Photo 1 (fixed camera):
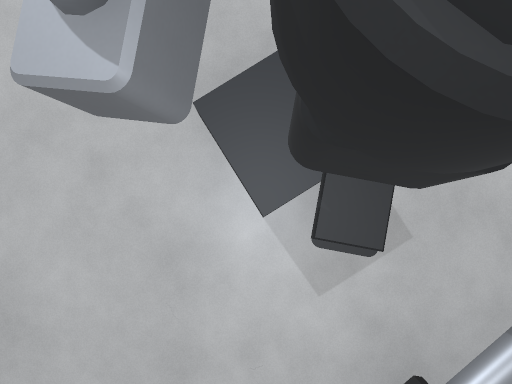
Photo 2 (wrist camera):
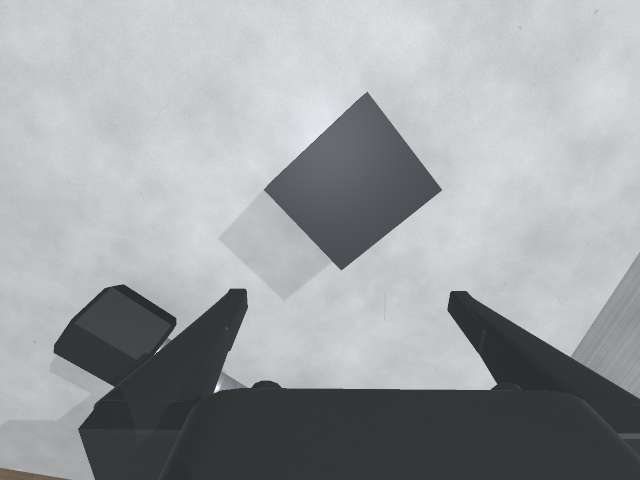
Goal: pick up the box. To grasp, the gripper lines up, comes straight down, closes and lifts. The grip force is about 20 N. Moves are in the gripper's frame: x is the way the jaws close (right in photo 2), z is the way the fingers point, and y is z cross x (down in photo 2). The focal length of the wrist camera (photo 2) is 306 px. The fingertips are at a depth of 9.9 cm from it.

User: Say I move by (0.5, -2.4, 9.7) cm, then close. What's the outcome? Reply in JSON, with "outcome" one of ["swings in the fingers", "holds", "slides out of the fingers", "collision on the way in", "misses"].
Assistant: {"outcome": "collision on the way in"}

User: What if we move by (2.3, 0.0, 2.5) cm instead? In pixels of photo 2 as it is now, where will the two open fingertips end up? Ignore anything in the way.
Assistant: (319, 267) and (481, 269)

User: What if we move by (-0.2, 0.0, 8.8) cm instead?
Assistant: (276, 222) and (385, 223)

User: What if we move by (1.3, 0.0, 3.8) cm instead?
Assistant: (295, 254) and (442, 256)

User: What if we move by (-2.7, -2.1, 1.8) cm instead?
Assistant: (177, 219) and (360, 222)

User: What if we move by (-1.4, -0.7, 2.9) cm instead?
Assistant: (226, 247) and (386, 249)

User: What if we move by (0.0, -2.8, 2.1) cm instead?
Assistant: (255, 199) and (436, 202)

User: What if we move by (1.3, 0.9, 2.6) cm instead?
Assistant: (293, 286) and (450, 288)

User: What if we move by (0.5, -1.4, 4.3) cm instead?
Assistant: (278, 221) and (425, 223)
